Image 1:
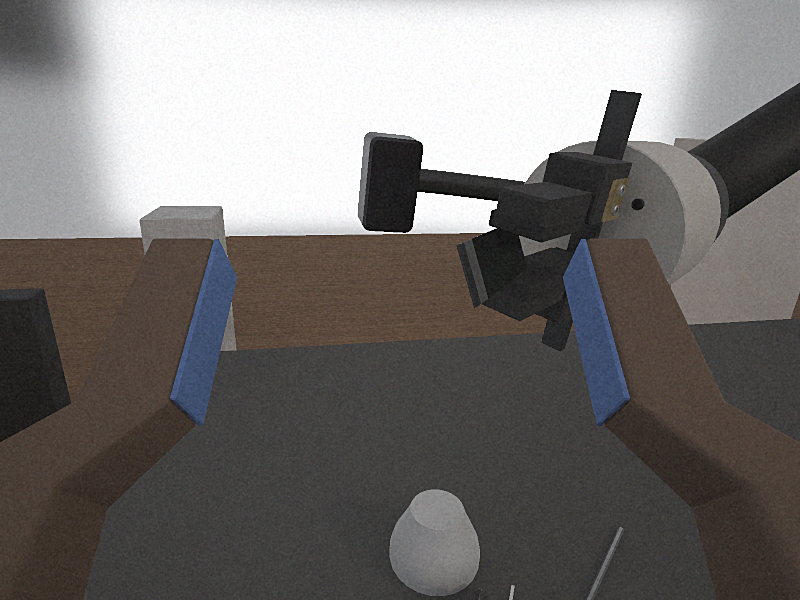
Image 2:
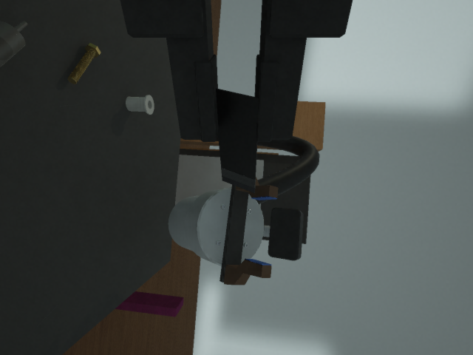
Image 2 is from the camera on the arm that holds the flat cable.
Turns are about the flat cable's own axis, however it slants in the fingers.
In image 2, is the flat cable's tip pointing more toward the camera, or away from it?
away

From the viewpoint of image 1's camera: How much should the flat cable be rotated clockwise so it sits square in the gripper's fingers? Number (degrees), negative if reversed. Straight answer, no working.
29

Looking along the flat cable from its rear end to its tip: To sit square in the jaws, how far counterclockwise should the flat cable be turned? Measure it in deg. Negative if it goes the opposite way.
29
